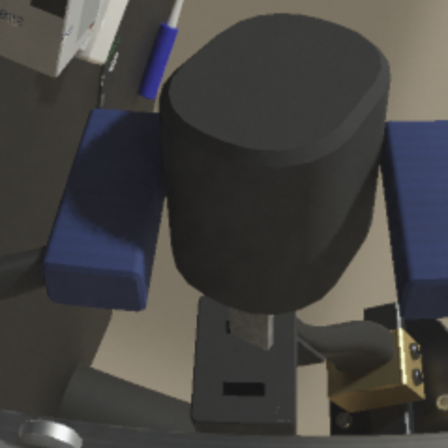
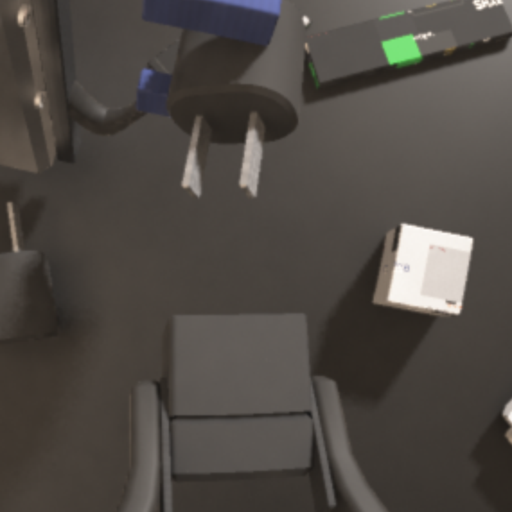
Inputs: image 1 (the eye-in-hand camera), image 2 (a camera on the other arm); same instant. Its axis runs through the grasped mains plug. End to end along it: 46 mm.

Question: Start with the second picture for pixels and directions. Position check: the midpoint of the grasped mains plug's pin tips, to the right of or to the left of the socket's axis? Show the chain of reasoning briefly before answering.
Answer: Leading end at (218, 193), socket at (231, 324)
Gap along the axis ≈ 26.6 mm
Pushed straight in, it lands at (223, 318)
Its miss has a component of 7.1 px to the left
Scale that way ≈ 5.1 px/mm
Offset = 7.1 / 5.1 = 1.4 mm
So: left
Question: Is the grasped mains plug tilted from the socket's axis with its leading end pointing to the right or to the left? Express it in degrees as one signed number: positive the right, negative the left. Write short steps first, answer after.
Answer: Leading end at (218, 193)
30 mm back along its center line: (237, 75)
If it were straight, that would be at (210, 74)
The difference has a component of 27.1 px to the right
At about 4.32 px/mm, that's 27.1 / 4.32 = 6.3 mm
Its tail end leans asin(6.3 / 30) = 12° that way, so its leading end points to the left
So: -12
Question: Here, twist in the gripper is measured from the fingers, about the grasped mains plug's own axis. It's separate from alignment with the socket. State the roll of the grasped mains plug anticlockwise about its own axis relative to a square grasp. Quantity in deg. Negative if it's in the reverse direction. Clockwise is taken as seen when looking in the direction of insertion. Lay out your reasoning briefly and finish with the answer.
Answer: Across its leading end, its midline runs from (187, 193) to (250, 193)
Square in the fingers, that would run from (185, 186) to (251, 200)
So it's rolled about 28° clockwise
So: -28
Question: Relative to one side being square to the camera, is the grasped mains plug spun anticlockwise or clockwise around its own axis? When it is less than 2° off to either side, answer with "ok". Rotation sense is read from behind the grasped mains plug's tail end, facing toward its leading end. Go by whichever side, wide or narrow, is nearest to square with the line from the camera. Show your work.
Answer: Across its leading end, its midline runs from (187, 193) to (250, 193)
Square to the camera, that would run from (184, 187) to (251, 198)
So it's rolled about 23° clockwise
So: clockwise
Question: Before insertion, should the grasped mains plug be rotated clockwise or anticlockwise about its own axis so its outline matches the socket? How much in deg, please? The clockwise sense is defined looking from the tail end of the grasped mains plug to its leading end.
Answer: anticlockwise, 28°
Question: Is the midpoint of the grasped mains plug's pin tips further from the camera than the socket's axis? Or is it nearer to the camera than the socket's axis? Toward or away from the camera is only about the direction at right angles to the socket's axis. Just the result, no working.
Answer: nearer
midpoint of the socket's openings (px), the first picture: (245, 357)
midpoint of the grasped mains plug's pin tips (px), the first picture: (272, 311)
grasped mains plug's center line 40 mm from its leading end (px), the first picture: (277, 114)
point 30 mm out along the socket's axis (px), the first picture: (234, 287)
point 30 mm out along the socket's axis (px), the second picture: (224, 189)
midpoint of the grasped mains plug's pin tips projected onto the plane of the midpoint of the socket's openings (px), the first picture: (276, 370)
